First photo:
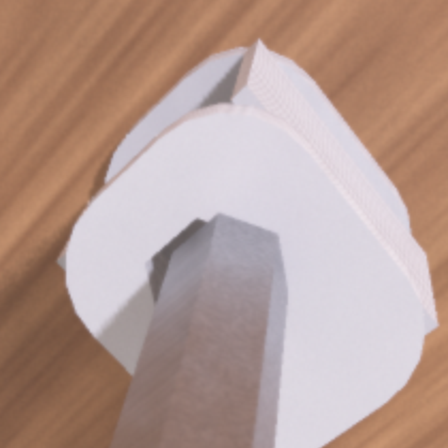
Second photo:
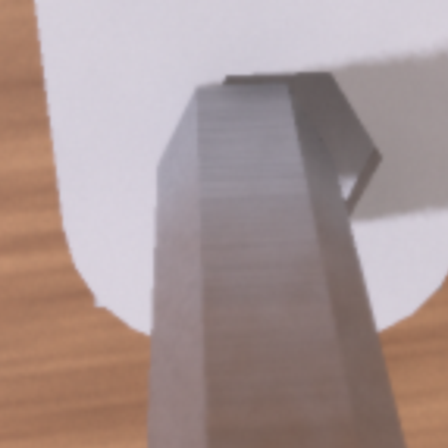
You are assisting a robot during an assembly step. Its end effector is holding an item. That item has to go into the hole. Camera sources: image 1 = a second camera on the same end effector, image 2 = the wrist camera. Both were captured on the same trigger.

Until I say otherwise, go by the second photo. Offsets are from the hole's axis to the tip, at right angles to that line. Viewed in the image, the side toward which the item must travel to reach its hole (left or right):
Right
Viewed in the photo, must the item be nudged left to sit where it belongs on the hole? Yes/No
No
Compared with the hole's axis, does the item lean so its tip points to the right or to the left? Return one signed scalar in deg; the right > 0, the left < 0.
0
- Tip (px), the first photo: (231, 272)
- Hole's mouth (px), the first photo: (211, 286)
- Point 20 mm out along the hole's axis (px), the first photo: (198, 342)
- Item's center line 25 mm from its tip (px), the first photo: (216, 343)
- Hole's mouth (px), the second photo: (282, 162)
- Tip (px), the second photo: (246, 161)
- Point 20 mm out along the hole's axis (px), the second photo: (293, 228)
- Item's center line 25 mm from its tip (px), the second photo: (255, 246)
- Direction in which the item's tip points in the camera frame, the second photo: [-0.12, -0.54, 0.83]
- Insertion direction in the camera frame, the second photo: [-0.12, -0.54, 0.83]
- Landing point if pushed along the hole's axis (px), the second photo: (246, 161)
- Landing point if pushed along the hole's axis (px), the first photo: (231, 272)
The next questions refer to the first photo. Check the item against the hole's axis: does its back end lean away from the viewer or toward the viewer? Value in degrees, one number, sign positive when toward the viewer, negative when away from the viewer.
0
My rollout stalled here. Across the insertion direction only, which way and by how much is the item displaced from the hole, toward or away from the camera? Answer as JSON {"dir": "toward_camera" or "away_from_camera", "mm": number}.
{"dir": "toward_camera", "mm": 2.9}
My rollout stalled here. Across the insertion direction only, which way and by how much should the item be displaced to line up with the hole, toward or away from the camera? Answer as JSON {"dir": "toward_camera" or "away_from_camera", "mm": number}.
{"dir": "away_from_camera", "mm": 2.9}
